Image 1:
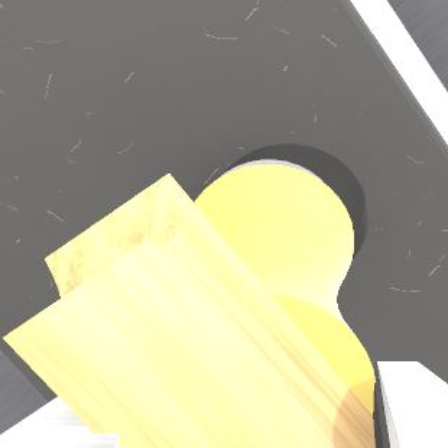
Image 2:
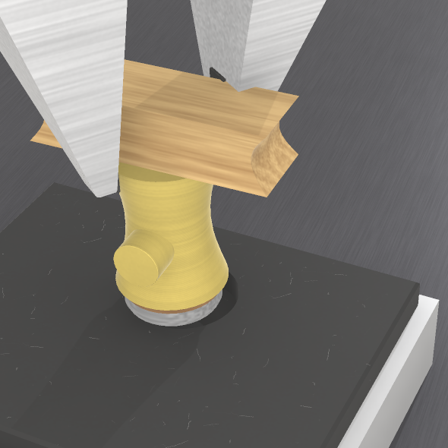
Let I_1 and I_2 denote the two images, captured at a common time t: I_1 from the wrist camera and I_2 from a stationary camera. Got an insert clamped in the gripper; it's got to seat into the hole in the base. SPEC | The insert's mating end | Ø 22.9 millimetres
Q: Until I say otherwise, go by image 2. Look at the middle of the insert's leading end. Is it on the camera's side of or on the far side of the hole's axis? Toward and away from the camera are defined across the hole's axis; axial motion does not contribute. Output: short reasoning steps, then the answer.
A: Image 2: leading end at (173, 295), hole at (184, 292)
Image 1: leading end at (269, 223), hole at (288, 218)
Let g be the gap along the axis, d the offset away from image 2's camera, and s the offset to the right in image 2
s ≈ -2.5 mm
In image 2 it looks -0.5 mm out along the axis: 0.77 g + 0.64 d = -0.5
In image 1 it looks 0.7 mm out along the axis: 0.46 g - 0.8 d + 0.37 s = 0.7
Solving: g = 0.7 mm, d = -1.6 mm
Answer: camera's side
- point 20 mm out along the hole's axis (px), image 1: (287, 287)
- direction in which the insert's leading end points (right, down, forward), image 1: [0.00, -0.29, 0.96]
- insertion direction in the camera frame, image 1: [0.00, -0.29, 0.96]
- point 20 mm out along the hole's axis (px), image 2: (179, 224)
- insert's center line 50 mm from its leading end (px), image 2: (160, 109)
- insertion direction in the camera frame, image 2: [0.00, 0.78, 0.62]
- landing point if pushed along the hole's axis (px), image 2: (174, 297)
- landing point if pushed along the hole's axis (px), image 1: (269, 220)

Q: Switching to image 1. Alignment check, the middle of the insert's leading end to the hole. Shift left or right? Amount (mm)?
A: right, 2.9 mm

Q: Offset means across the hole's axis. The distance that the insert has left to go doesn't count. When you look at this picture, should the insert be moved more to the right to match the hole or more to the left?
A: right
